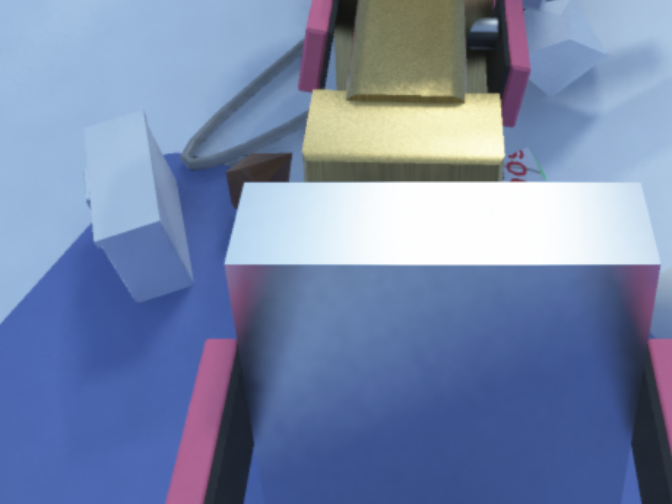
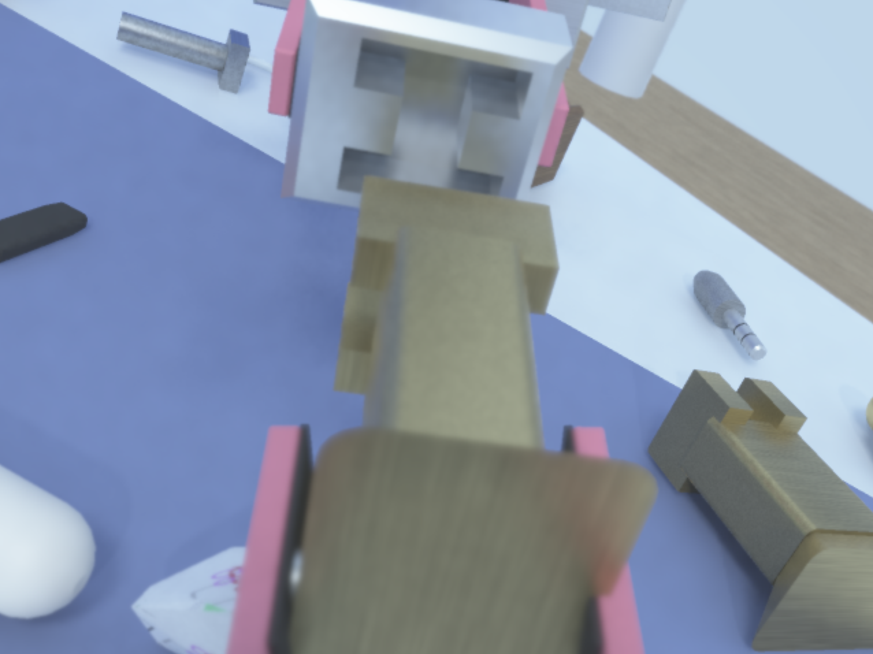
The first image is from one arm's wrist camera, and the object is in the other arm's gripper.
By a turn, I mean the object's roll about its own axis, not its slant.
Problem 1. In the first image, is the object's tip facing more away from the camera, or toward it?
Toward
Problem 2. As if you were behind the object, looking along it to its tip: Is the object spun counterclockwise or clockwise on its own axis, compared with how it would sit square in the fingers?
Clockwise
